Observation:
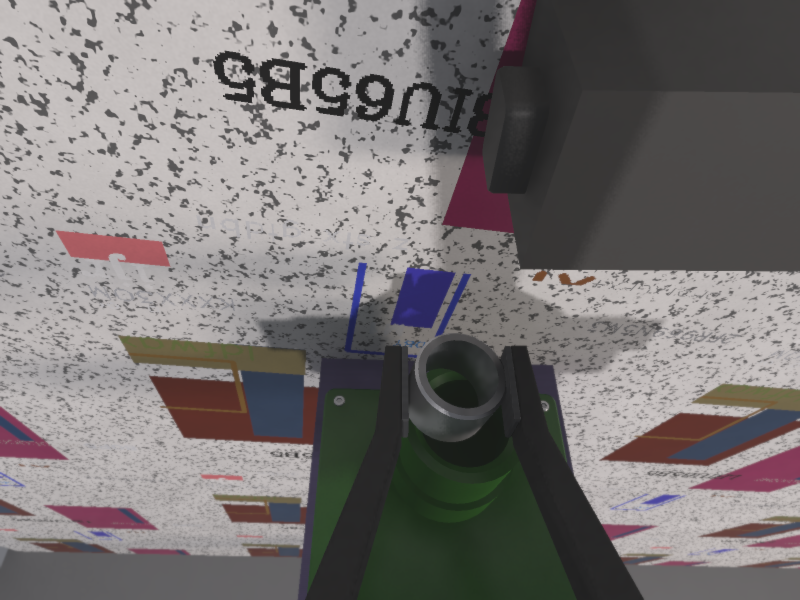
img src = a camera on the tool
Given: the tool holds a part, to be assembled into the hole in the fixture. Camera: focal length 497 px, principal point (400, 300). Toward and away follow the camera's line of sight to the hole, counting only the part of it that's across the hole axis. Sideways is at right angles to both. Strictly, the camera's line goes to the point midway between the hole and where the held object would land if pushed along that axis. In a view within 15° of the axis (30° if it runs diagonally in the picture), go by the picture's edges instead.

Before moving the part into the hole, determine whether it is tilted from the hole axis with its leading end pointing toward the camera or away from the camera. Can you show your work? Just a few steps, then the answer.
If it were straight, the part would be seen about 24° from end-on
It's seen about 28° from end-on
Its back end leans 28 - 24 = 4° away from the camera, so its leading end points toward the camera
Final answer: Toward
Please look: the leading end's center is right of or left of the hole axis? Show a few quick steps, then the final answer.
Leading end at (445, 399), hole at (466, 418)
Gap along the axis ≈ 5.3 mm
Pushed straight in, it lands at (443, 406)
Its miss has a component of 26.4 px left
Scale that way ≈ 3.64 px/mm
Offset = 26.4 / 3.64 = 7.3 mm
Final answer: Left
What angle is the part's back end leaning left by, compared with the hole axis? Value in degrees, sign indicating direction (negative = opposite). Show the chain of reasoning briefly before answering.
Leading end at (445, 399)
10 mm back along its center line: (455, 383)
If it were straight, that would be at (451, 383)
The difference has a component of 3.9 px right
At about 3.95 px/mm, that's 3.9 / 3.95 = 1.0 mm
Its back end leans asin(1.0 / 10) = 6° that way, so its leading end points left
Final answer: -6
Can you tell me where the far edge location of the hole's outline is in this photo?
(481, 381)
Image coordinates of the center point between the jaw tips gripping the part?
(454, 356)
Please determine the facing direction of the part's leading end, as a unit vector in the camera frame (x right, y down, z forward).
[-0.18, 0.56, 0.81]
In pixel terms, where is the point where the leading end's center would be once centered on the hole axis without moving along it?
(470, 411)
